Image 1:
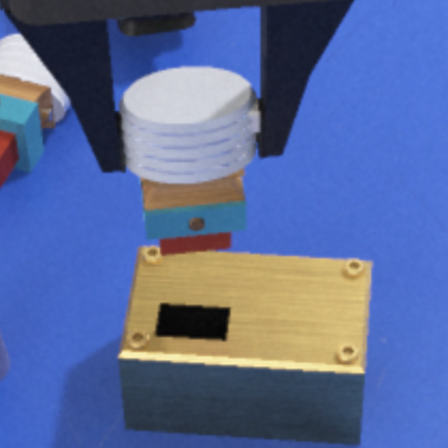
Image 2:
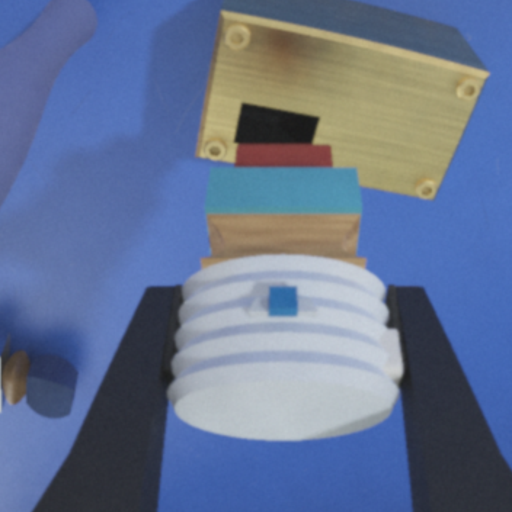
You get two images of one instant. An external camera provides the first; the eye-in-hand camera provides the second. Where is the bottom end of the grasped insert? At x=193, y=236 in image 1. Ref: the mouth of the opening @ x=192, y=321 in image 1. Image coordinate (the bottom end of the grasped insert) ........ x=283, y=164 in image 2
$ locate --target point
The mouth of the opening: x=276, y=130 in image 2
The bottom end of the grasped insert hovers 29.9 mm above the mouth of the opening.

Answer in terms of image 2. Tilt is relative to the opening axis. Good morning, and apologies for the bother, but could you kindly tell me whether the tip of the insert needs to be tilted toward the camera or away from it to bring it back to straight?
Away
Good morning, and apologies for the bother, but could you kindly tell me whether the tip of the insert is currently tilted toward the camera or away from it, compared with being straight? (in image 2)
Toward
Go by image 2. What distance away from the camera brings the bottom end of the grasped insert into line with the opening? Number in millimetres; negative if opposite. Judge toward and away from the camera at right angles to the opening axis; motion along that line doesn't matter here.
7.9
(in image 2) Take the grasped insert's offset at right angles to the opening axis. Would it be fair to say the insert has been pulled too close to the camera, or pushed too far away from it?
pulled
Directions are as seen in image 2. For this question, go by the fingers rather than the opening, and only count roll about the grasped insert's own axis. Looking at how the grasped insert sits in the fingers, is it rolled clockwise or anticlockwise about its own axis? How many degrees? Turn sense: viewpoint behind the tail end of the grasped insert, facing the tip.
0.0°
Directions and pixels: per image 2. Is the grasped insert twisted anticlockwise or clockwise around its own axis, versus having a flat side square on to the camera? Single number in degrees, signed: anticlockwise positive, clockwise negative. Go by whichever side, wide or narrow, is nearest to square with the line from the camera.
0.2
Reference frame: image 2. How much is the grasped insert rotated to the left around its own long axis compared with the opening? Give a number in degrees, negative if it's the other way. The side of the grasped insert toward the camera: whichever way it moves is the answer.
12.6
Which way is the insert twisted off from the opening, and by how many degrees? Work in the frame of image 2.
Counterclockwise, 12.6°
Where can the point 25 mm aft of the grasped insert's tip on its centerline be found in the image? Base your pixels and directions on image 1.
x=191, y=183
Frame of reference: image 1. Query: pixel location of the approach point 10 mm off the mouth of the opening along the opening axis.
x=191, y=300
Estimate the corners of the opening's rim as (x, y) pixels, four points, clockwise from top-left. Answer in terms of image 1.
x=159, y=302, x=231, y=307, x=226, y=341, x=154, y=336
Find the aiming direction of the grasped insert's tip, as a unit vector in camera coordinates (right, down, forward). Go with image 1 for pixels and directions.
[-0.04, 0.60, 0.80]
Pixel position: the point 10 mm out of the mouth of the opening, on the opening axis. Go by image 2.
x=275, y=148
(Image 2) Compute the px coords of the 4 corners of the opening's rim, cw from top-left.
x=241, y=101, x=320, y=116, x=308, y=157, x=232, y=143
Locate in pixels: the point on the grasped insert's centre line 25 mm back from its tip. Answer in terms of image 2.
x=283, y=242
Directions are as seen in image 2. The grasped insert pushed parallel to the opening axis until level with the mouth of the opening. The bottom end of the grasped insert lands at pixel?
x=283, y=105
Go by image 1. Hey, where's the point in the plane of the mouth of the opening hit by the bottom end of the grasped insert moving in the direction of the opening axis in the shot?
x=196, y=301
